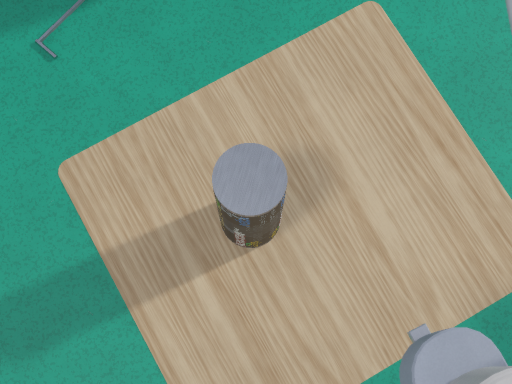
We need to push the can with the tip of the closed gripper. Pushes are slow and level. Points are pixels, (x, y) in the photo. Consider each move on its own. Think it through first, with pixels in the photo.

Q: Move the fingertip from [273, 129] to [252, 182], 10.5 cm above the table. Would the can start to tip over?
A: Center of mass: [250, 200]
The push is 10.5 cm up, and the edge of the base is 2.6 cm past the center of mass.
Tipping takes table friction over about 0.2, and most tables have more.
Answer: Yes.

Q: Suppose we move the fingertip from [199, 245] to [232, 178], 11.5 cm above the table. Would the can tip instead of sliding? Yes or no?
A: Center of mass: [250, 200]
The push is 11.5 cm up, and the edge of the base is 2.6 cm past the center of mass.
Tipping takes table friction over about 0.2, and most tables have more.
Answer: Yes
